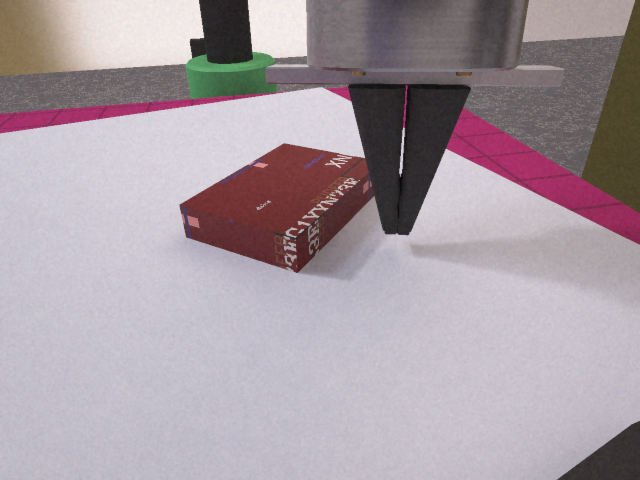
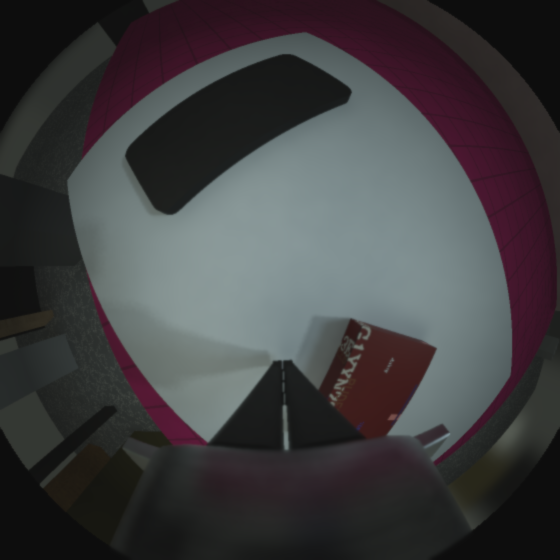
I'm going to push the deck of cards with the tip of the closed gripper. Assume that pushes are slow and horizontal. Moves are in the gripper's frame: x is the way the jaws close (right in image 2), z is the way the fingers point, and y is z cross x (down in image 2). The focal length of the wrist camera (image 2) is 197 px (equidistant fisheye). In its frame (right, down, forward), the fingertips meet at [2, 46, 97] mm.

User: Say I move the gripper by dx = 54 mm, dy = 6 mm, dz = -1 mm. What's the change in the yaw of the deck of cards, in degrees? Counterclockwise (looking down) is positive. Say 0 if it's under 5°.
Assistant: -29

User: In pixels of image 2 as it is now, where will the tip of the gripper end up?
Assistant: [375, 366]

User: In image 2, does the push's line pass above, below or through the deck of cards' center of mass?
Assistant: Above it
